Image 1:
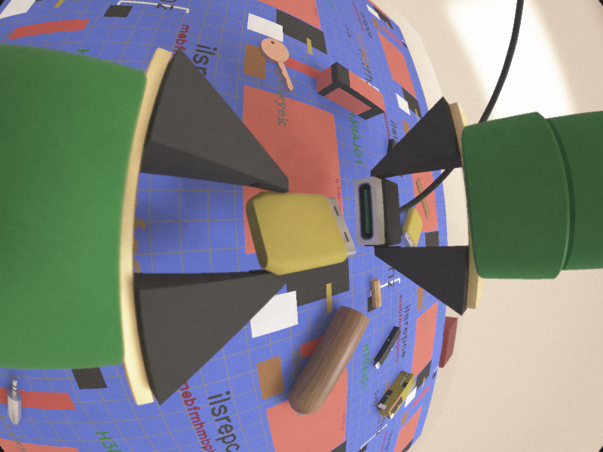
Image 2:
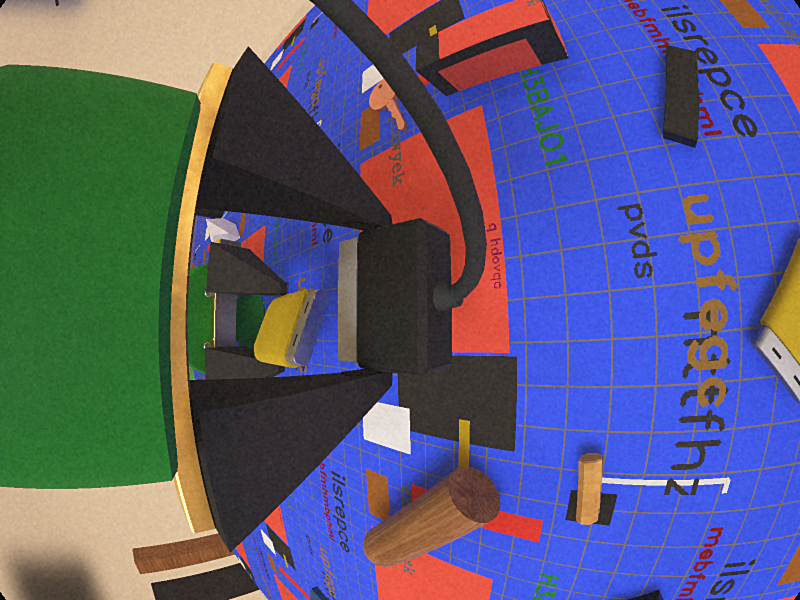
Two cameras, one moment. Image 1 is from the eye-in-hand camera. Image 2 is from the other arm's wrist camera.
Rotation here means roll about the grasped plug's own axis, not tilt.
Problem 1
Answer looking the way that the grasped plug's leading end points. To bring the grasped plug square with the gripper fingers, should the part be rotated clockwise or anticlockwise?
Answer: Clockwise

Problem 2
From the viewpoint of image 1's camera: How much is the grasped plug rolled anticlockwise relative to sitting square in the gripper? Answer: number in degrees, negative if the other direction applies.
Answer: 23

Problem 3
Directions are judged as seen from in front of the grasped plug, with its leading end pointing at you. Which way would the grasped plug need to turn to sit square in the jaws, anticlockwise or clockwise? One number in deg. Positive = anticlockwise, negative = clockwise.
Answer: 23

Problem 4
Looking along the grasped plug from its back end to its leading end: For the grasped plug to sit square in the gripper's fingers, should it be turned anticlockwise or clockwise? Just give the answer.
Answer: Clockwise
